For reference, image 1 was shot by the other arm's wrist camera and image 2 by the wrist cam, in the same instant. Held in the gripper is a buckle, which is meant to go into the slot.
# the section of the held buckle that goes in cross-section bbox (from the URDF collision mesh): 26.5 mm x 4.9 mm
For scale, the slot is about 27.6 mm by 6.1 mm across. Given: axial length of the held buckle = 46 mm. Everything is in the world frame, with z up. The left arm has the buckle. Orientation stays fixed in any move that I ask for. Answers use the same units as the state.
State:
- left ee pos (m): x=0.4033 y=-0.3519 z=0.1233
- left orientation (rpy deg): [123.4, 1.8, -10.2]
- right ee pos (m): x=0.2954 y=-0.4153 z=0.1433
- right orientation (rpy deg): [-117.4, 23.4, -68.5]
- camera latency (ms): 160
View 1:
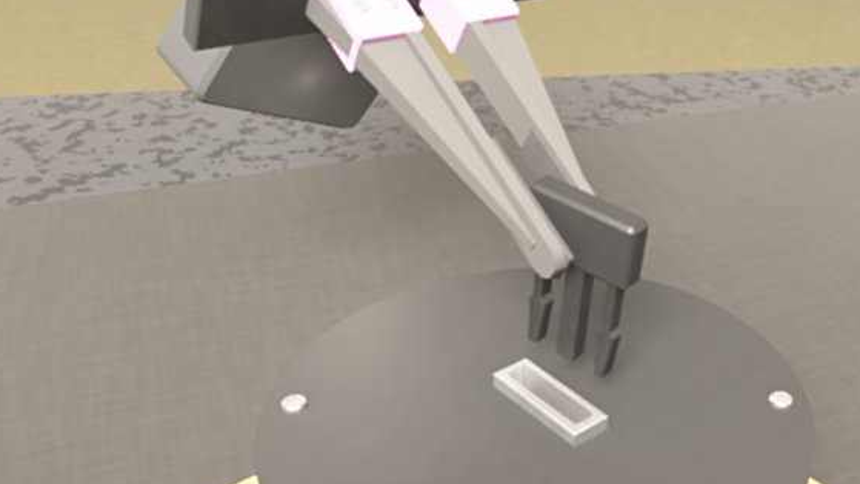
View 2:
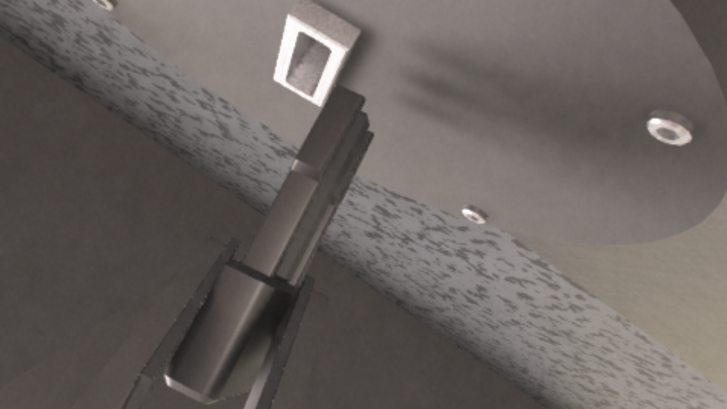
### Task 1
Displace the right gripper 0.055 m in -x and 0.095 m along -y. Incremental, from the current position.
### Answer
x=-0.0550 y=-0.0950 z=0.0000

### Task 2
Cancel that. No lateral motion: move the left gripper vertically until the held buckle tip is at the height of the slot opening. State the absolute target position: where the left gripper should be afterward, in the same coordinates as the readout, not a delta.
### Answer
x=0.4033 y=-0.3519 z=0.1192
